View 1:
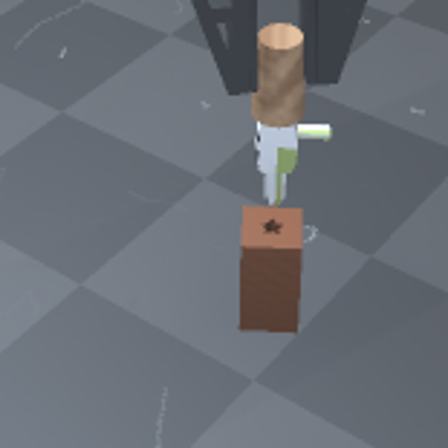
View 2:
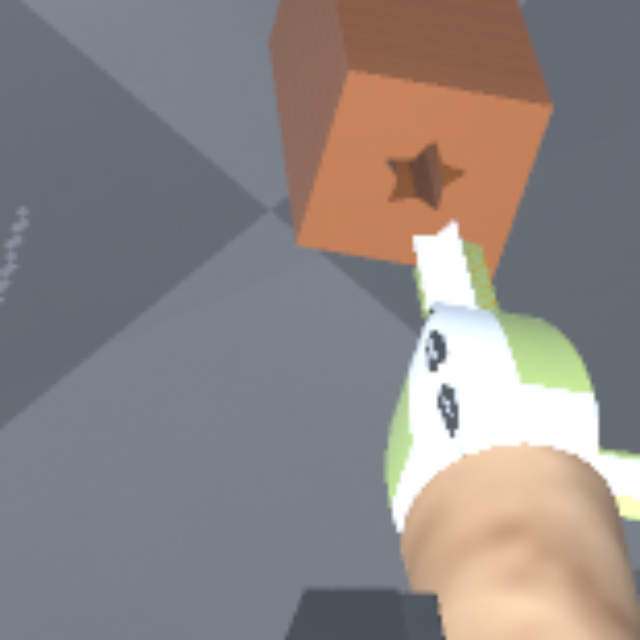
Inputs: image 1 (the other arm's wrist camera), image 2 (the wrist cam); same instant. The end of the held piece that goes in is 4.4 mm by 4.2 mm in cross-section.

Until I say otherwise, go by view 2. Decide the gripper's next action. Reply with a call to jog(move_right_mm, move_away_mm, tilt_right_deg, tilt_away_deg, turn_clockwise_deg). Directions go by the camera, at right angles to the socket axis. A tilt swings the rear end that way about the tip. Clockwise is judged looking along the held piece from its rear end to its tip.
jog(-0.3, 0.0, 0, 0, 0)
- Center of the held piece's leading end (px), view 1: (274, 199)
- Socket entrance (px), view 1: (272, 227)
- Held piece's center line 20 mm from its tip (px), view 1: (277, 125)
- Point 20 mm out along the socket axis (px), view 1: (275, 155)
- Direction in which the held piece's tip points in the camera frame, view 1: [0.03, 0.82, 0.57]
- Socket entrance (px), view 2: (422, 177)
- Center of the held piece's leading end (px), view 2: (444, 249)
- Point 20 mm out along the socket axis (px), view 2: (470, 383)
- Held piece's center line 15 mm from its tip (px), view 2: (482, 415)
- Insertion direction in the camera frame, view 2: [-0.02, -0.44, 0.90]
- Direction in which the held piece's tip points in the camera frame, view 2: [-0.02, -0.44, 0.90]
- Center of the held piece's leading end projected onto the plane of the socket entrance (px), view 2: (426, 176)
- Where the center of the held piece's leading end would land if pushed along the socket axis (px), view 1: (273, 226)
